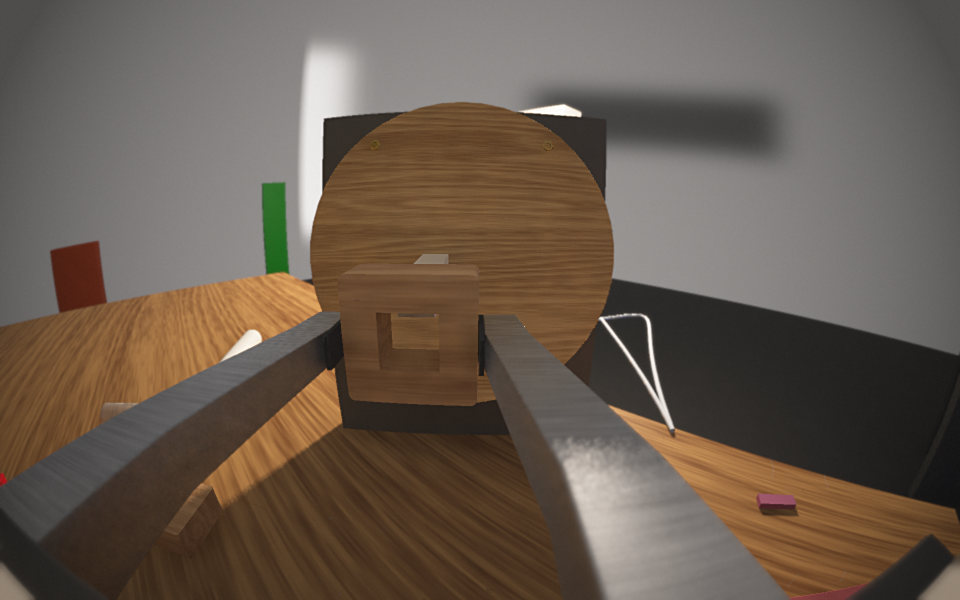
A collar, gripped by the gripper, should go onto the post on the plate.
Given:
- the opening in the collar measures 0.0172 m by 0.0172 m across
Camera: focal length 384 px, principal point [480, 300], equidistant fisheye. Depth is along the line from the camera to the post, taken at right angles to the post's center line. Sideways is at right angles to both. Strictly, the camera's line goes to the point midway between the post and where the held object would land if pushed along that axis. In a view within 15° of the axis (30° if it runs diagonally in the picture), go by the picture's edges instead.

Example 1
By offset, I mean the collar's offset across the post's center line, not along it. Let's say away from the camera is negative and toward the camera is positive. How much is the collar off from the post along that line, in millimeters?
-3.8 mm
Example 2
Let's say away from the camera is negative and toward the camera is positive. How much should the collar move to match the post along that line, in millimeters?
+3.8 mm
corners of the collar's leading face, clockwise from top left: [356, 263], [479, 264], [477, 379], [364, 375]
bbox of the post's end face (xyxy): [396, 280, 434, 317]
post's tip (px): [415, 299]
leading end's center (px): [417, 323]
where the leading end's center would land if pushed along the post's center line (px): [421, 314]
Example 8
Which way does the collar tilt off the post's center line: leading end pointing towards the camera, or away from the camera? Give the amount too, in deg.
towards, 0.7°
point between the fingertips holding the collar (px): [414, 329]
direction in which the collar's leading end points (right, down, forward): [0.00, -0.26, 0.97]
